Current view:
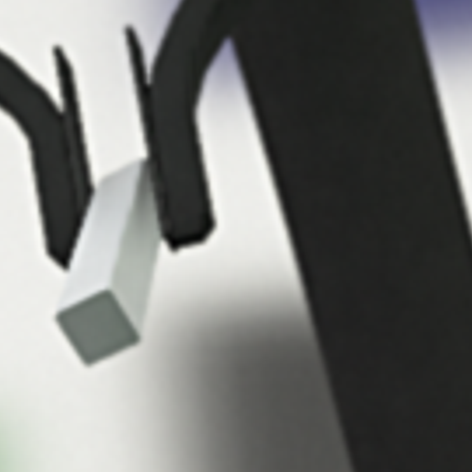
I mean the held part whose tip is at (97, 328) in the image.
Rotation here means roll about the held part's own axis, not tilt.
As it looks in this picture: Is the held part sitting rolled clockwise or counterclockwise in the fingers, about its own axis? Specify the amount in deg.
Counterclockwise, 15°

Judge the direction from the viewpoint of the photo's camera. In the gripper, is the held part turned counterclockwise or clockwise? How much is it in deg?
Counterclockwise, 15°
